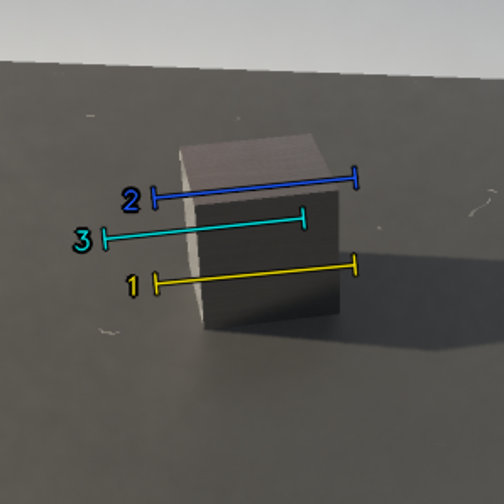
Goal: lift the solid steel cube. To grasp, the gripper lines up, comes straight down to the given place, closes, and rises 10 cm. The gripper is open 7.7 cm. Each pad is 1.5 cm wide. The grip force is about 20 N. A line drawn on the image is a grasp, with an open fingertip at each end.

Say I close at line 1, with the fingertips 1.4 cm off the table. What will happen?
It's held firmly, and lifts cleanly.
